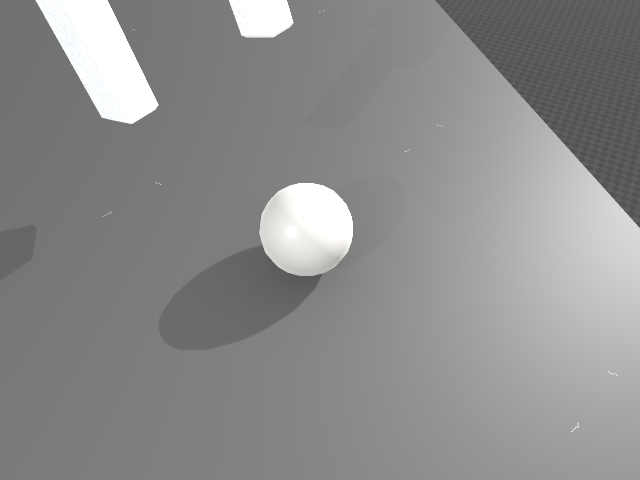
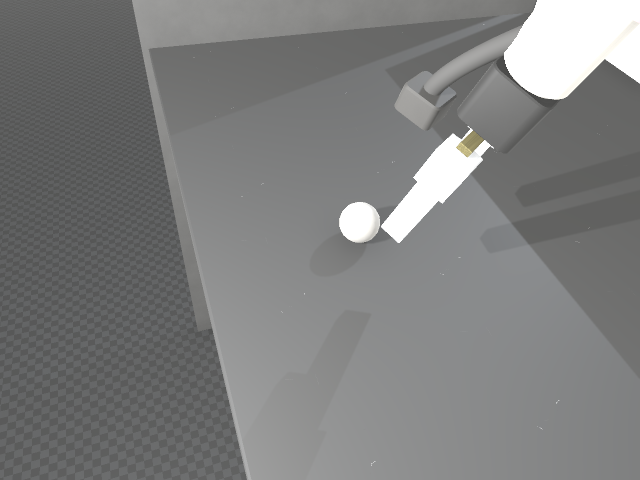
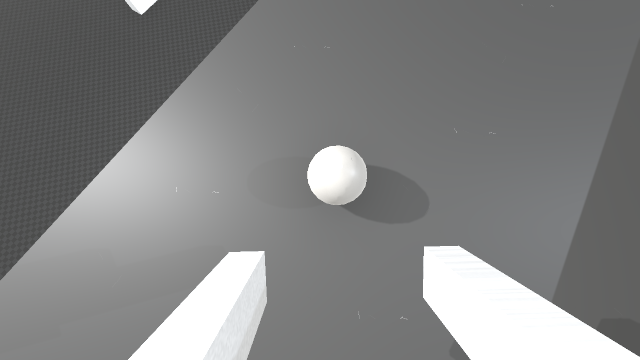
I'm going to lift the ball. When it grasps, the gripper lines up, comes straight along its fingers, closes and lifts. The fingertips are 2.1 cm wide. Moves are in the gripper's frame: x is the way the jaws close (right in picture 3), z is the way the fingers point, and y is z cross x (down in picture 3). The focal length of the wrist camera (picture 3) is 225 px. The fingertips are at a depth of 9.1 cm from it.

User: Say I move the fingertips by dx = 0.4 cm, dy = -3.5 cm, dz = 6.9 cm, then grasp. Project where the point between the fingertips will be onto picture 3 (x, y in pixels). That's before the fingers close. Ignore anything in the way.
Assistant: [337, 174]

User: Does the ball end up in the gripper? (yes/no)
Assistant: yes
